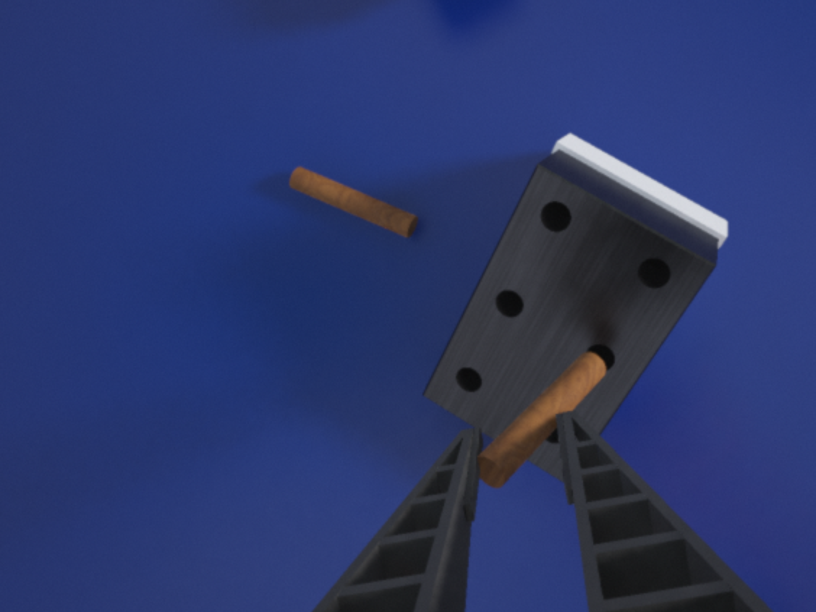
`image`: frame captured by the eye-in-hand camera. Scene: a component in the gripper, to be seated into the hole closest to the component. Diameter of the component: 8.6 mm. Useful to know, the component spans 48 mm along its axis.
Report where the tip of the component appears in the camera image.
(592, 365)

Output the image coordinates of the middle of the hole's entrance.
(600, 357)

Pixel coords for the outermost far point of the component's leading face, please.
(588, 376)

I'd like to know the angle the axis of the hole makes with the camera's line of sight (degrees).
29

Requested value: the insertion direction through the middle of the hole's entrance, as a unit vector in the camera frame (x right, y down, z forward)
[0.30, -0.32, 0.90]

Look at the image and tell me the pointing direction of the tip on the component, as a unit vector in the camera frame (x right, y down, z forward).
[0.57, -0.39, 0.72]

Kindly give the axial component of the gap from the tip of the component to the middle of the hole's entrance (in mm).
9.7

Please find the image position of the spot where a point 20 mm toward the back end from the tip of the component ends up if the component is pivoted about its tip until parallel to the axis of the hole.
(576, 401)

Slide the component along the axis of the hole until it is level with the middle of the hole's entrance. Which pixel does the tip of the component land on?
(598, 350)

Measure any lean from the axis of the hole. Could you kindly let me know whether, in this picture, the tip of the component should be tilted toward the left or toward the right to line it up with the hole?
The tip should be tilted toward the left.

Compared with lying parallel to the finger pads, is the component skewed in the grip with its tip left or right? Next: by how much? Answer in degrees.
37 deg right

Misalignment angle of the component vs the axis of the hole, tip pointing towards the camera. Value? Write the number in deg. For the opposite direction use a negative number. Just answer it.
13

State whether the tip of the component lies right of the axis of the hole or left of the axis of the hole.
left

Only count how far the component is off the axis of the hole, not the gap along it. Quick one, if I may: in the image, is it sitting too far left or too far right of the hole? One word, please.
left

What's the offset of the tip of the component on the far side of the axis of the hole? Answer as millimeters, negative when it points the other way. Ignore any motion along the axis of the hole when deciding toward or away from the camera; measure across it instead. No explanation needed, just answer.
-2.0
